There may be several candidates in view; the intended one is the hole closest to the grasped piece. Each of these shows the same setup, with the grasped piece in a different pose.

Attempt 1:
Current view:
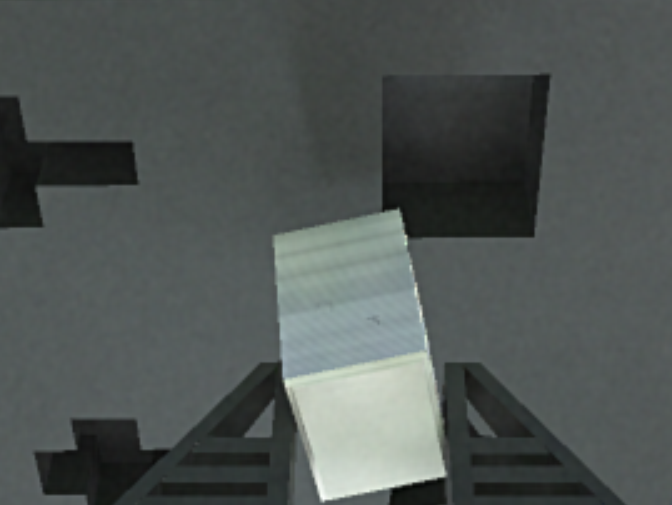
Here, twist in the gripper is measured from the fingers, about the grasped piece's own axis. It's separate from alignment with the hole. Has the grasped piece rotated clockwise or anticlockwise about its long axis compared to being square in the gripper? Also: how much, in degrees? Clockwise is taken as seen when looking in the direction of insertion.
anticlockwise, 11°

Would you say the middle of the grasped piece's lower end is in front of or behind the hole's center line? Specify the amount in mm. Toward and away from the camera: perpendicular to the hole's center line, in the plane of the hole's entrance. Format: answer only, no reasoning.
behind, 7.0 mm

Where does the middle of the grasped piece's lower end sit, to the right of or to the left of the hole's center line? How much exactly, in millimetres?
left, 13.4 mm
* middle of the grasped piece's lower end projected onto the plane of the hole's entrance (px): (350, 219)

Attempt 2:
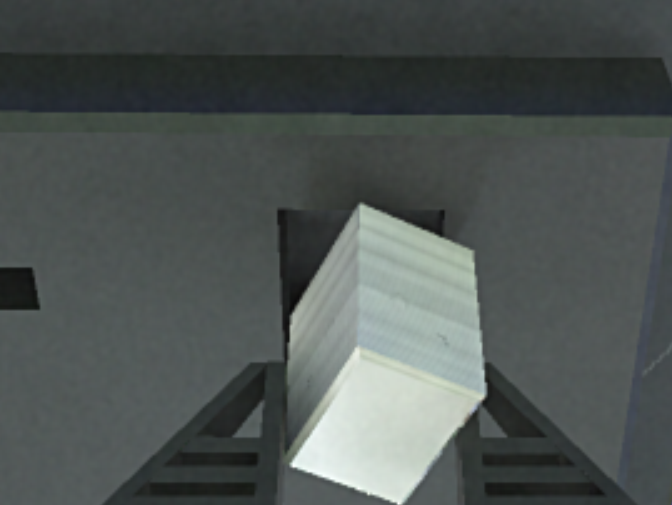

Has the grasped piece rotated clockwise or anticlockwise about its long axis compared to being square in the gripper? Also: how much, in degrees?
clockwise, 27°

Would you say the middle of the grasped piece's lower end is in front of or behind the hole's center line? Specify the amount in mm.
in front, 3.4 mm

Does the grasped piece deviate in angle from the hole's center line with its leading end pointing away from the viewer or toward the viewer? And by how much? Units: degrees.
toward, 4°

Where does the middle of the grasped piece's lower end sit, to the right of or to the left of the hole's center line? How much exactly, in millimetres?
right, 2.1 mm
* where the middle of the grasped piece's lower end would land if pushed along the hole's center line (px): (380, 267)

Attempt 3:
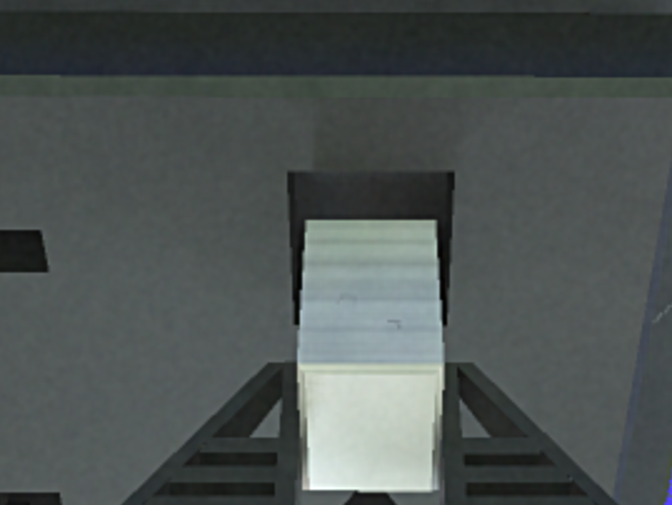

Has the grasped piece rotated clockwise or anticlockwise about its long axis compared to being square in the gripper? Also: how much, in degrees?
0°

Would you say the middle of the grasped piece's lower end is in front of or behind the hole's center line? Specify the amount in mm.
0.0 mm

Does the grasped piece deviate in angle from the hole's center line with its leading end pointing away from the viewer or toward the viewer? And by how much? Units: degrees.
0°

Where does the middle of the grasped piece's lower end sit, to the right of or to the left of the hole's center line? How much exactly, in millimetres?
0.0 mm
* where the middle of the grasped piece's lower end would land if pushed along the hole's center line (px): (370, 252)

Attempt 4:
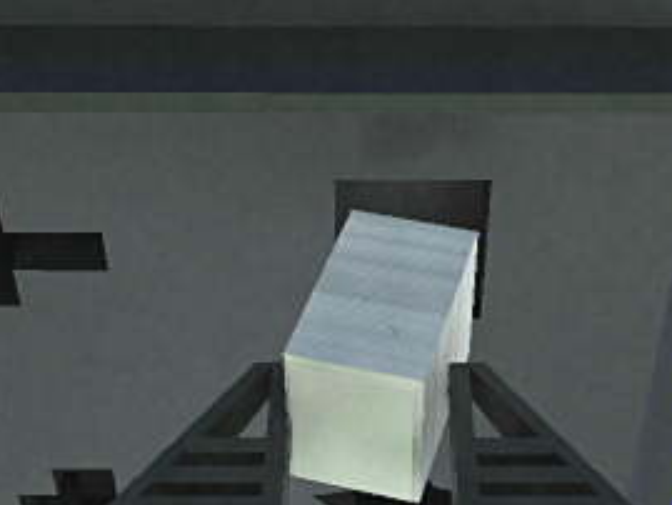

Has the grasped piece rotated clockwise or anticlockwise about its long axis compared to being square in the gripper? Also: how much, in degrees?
0°

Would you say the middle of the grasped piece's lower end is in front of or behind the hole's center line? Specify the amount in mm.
in front, 7.4 mm

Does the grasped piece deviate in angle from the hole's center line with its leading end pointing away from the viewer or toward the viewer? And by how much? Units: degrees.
away, 1°

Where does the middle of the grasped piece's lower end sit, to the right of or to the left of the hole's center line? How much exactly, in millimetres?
right, 0.3 mm
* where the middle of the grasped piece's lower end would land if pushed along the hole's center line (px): (411, 204)

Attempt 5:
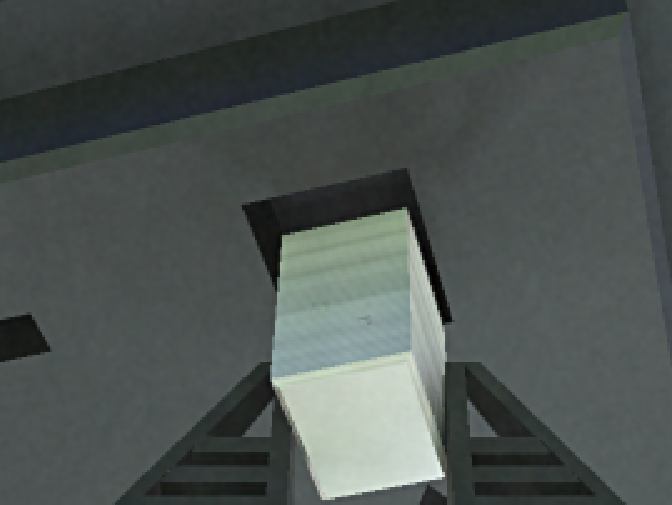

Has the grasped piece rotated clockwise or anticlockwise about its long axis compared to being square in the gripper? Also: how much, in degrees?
anticlockwise, 15°

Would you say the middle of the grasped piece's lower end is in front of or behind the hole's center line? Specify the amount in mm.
behind, 1.6 mm

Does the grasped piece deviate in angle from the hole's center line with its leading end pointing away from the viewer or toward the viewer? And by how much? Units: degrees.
0°

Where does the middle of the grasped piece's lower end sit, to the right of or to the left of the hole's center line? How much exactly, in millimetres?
right, 1.6 mm
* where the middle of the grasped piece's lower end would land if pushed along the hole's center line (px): (365, 277)

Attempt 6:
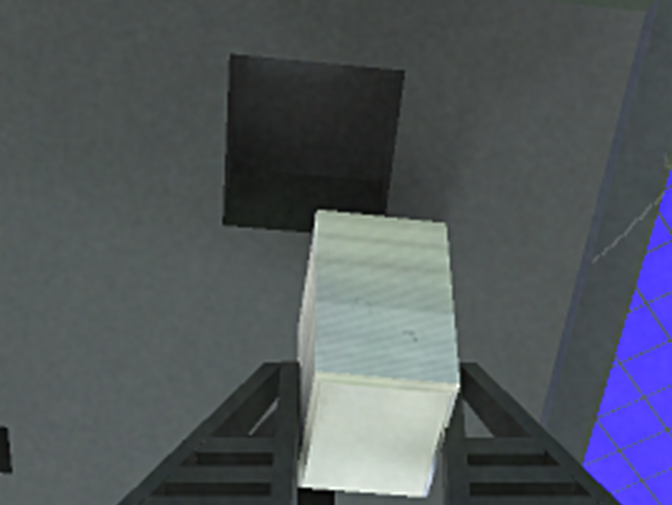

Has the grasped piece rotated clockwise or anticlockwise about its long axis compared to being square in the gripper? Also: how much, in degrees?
clockwise, 9°

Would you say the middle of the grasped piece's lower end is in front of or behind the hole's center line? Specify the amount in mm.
behind, 10.8 mm

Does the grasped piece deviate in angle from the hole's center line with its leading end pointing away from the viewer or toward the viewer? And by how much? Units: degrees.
toward, 5°

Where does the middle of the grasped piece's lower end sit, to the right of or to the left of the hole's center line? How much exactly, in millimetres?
right, 7.0 mm
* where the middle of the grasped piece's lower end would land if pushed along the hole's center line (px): (369, 234)

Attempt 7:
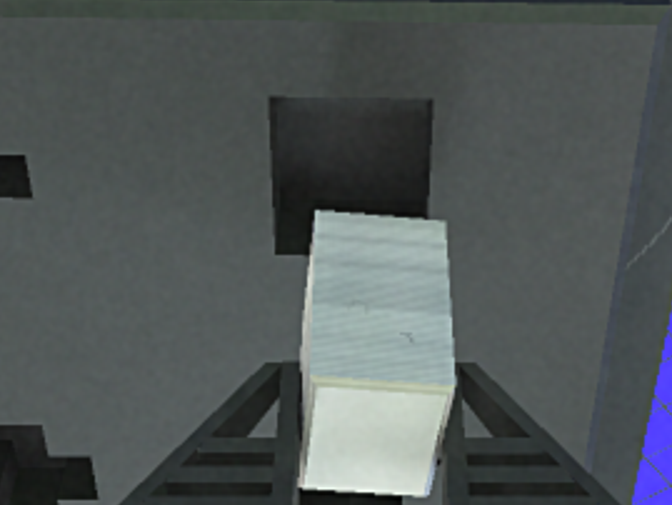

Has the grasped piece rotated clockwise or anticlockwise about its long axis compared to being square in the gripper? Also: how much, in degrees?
clockwise, 7°

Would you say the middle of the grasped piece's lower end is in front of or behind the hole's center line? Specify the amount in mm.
behind, 3.3 mm

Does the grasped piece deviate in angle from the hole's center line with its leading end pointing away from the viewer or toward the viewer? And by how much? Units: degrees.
toward, 6°

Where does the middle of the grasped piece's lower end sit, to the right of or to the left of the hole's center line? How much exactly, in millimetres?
right, 2.4 mm
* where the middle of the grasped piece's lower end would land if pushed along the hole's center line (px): (371, 204)

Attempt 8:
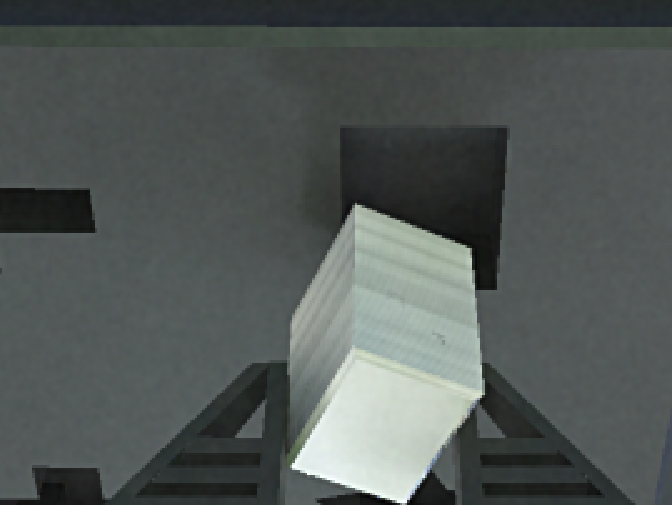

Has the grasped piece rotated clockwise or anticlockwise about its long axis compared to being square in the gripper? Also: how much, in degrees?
clockwise, 25°

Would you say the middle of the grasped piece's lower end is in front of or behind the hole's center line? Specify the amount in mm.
behind, 4.4 mm

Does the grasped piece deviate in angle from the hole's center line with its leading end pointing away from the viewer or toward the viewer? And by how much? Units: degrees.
toward, 2°

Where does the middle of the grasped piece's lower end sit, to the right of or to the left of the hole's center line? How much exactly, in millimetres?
left, 4.9 mm
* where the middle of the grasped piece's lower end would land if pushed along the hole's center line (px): (379, 245)
